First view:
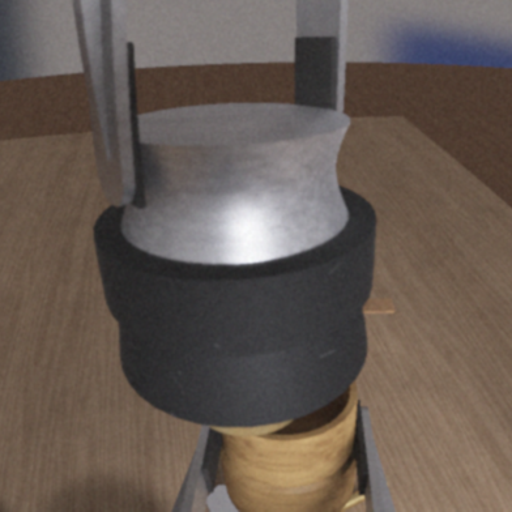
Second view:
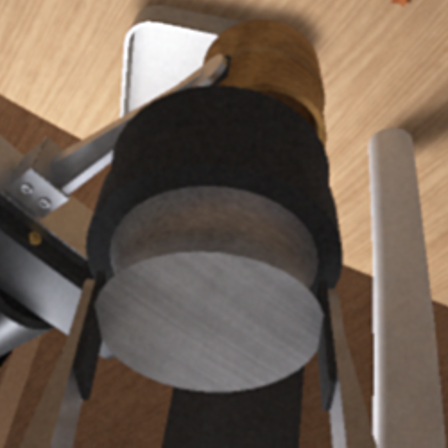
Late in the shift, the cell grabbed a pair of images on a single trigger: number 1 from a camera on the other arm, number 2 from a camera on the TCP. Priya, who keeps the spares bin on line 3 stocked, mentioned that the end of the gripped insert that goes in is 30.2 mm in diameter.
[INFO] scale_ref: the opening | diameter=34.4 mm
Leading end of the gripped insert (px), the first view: (248, 395)
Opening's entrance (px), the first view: (286, 388)
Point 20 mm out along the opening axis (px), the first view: (284, 329)
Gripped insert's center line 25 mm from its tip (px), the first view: (241, 315)
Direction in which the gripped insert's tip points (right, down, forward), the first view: [0.00, 0.95, 0.30]
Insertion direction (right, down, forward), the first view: [0.00, 0.95, 0.30]
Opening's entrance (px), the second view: (261, 140)
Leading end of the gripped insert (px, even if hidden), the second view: (222, 139)
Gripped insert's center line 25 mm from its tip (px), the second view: (218, 194)
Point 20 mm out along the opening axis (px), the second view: (262, 182)
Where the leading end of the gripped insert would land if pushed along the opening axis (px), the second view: (223, 133)
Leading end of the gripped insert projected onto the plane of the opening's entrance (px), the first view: (249, 404)

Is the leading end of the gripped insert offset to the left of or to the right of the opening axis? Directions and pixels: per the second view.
Left

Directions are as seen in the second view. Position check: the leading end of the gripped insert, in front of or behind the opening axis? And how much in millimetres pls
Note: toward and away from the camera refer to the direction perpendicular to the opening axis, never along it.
2.1 mm in front

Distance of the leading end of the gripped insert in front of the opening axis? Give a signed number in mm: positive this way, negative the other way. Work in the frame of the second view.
2.1

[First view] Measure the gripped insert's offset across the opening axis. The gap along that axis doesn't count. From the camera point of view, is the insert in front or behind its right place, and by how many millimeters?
In front, 5.6 mm
